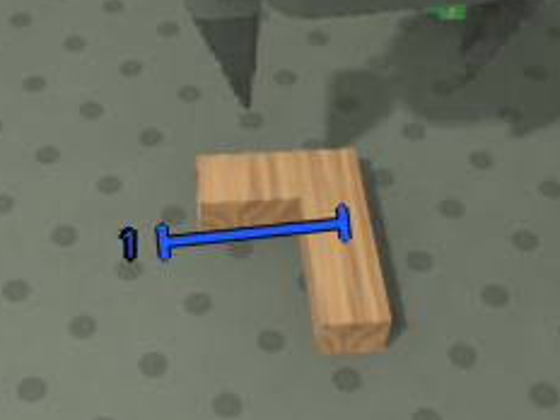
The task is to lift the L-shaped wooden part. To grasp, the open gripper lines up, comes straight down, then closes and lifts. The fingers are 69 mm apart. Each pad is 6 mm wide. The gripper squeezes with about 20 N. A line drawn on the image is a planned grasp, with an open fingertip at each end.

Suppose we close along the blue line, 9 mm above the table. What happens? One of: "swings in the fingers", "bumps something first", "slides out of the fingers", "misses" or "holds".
bumps something first
